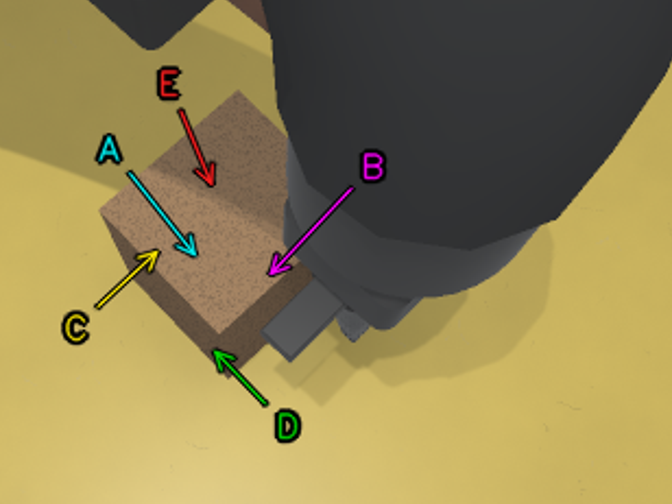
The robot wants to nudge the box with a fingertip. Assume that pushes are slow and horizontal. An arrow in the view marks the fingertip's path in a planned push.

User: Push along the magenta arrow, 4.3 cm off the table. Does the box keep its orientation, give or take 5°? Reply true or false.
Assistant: false
